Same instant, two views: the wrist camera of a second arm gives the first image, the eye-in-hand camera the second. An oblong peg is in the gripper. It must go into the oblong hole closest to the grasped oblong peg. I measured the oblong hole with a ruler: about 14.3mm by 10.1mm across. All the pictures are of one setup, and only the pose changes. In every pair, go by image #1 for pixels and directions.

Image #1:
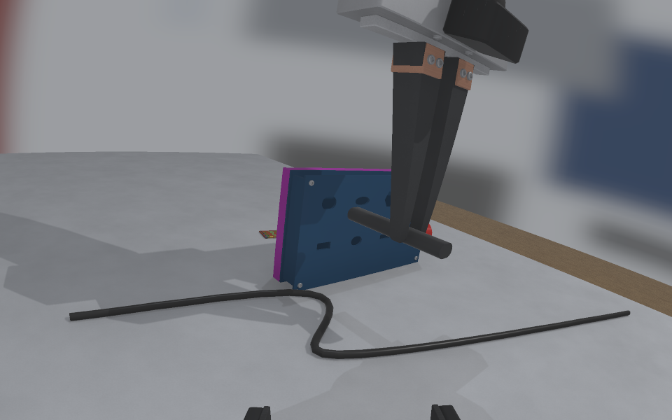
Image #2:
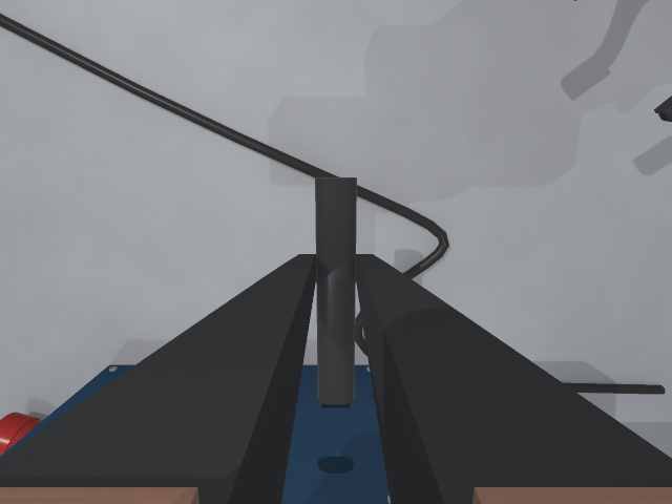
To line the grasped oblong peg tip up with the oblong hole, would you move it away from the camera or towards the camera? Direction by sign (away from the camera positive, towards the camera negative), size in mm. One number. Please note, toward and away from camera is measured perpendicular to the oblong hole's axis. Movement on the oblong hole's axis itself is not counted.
0.0
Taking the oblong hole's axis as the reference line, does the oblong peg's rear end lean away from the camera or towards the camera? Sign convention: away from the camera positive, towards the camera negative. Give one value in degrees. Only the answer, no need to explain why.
0
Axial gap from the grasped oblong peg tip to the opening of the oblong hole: 28.9 mm

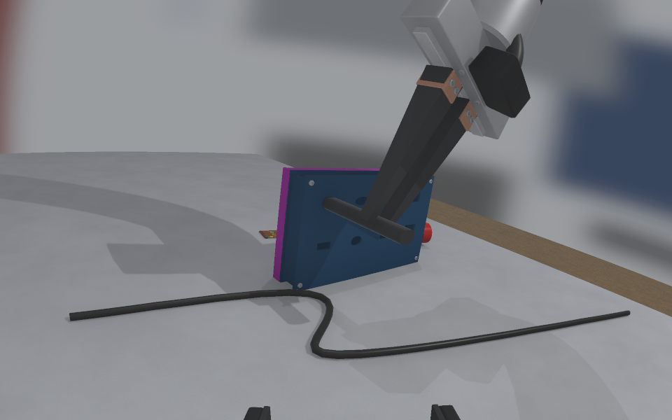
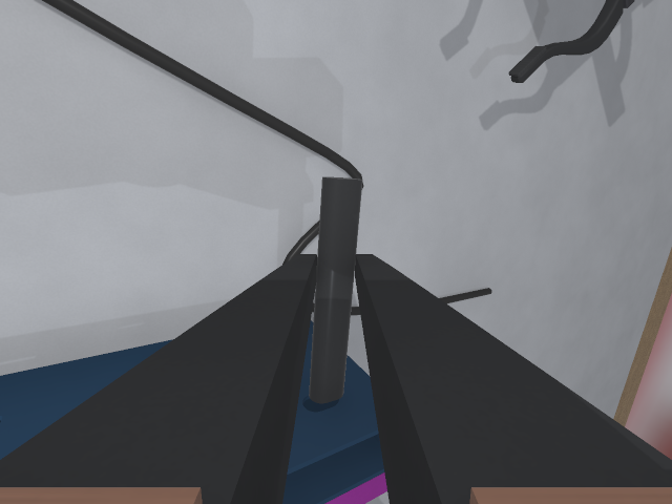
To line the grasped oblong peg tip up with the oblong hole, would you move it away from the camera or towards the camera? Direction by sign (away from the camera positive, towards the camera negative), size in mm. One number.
1.9
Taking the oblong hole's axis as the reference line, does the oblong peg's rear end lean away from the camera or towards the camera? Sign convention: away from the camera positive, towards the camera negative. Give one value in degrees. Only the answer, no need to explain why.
-2
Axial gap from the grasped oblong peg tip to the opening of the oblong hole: 3.0 mm

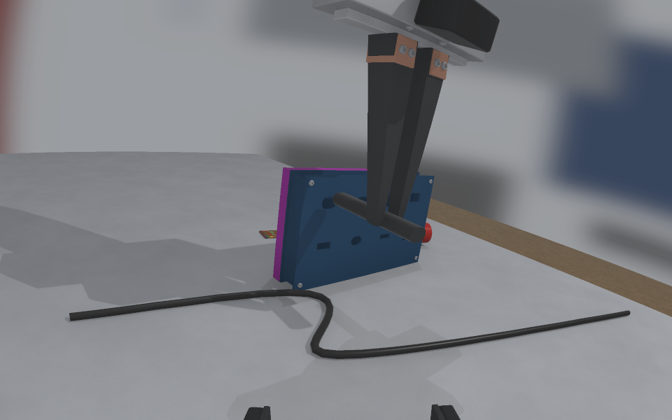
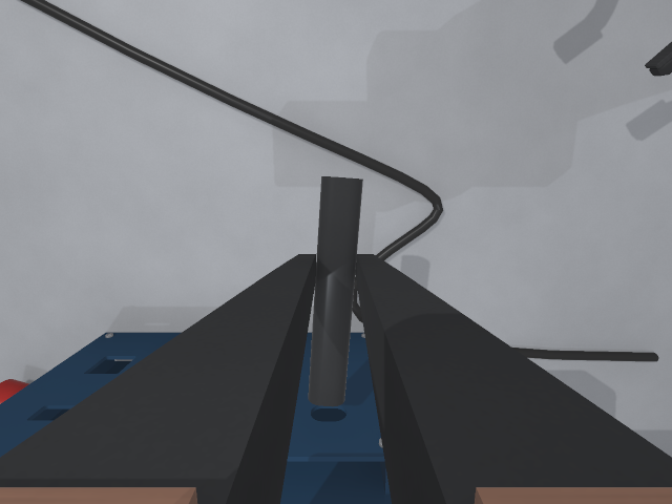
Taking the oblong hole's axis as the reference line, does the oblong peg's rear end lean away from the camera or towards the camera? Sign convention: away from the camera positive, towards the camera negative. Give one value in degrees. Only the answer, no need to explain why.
-3
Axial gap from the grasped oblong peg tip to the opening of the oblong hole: 10.8 mm

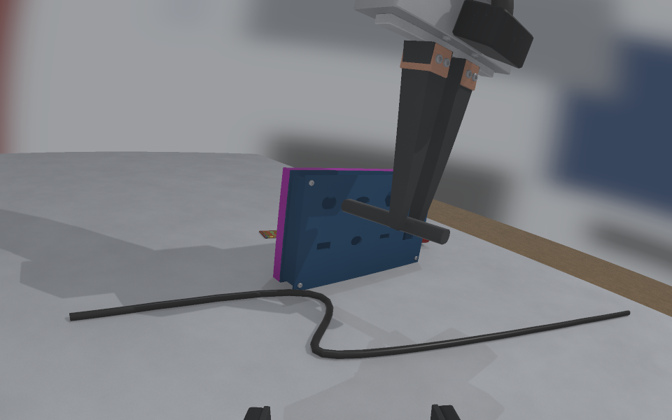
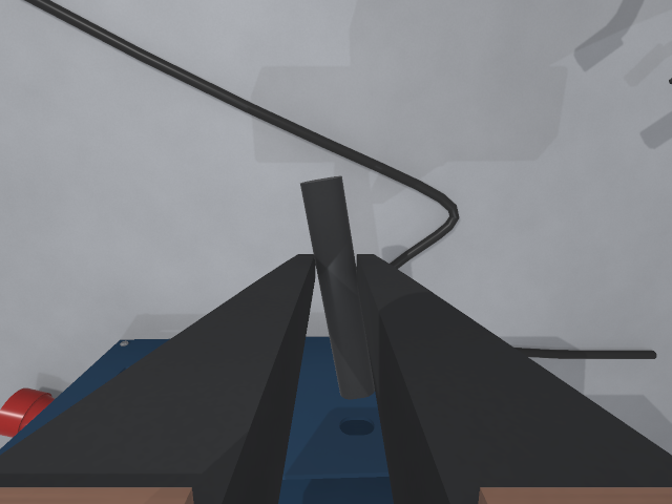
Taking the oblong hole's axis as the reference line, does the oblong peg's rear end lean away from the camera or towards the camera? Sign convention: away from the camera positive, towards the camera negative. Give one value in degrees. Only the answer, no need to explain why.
9
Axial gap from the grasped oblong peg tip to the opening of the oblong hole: 19.6 mm

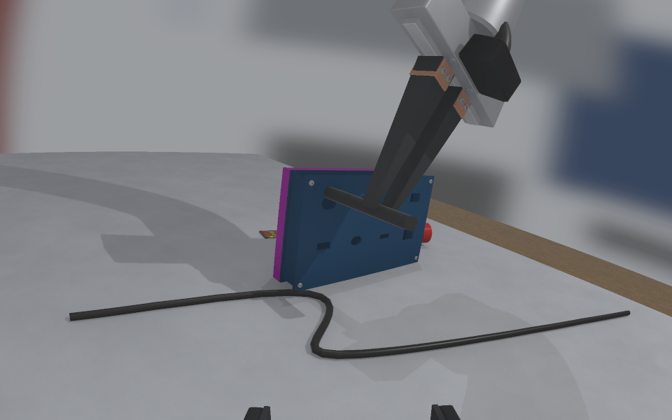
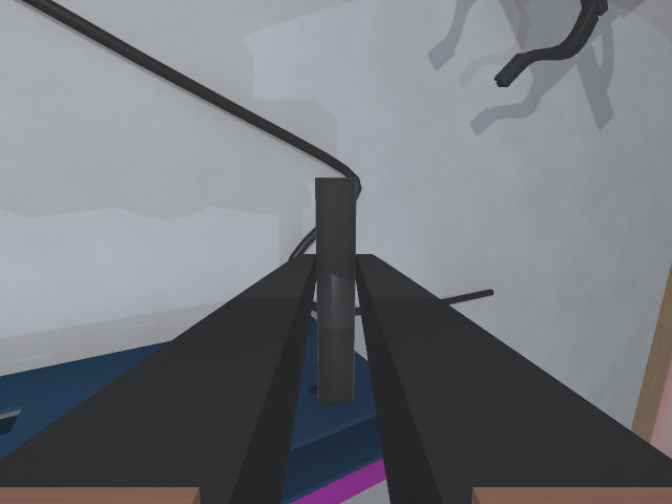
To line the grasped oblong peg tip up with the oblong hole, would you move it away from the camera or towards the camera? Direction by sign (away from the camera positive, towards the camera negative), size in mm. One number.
2.7
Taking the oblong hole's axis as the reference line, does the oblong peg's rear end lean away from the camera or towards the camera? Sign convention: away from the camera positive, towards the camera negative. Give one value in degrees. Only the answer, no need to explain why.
0
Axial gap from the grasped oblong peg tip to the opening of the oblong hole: 0.1 mm
